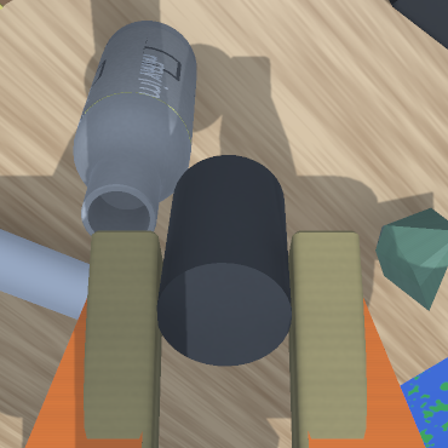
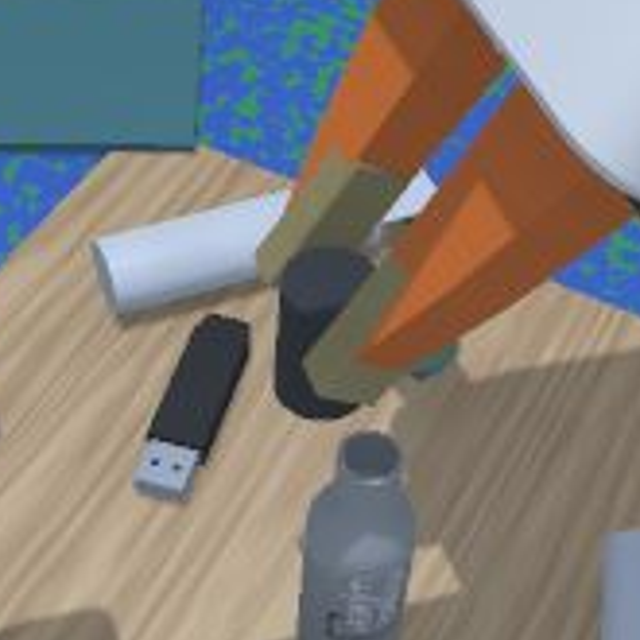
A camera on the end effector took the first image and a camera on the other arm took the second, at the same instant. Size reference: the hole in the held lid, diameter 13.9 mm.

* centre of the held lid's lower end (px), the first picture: (228, 203)
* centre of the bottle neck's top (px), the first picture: (118, 218)
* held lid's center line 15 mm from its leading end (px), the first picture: (226, 258)
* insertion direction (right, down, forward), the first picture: [0.00, -0.59, 0.81]
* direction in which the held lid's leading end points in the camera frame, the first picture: [0.03, -0.60, 0.80]
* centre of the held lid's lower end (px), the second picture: (320, 384)
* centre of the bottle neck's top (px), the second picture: (370, 456)
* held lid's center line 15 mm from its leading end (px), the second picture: (326, 332)
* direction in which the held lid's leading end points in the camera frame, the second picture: [-0.04, 0.68, 0.73]
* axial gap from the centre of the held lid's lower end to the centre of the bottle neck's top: 1 mm
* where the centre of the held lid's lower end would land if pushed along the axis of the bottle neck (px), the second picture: (319, 387)
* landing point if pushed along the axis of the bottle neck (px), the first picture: (228, 200)

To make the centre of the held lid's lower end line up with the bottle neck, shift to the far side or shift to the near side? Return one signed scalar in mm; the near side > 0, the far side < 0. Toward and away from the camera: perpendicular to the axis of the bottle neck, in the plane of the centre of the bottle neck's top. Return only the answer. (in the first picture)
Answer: -6

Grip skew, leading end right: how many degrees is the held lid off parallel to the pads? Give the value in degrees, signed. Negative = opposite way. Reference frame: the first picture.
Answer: 1

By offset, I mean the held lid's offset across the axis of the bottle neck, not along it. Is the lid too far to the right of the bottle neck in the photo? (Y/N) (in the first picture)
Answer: Y

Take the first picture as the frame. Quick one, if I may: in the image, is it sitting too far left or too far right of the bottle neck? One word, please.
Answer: right

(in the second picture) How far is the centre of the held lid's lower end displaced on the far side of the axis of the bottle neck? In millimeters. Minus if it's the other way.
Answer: 15
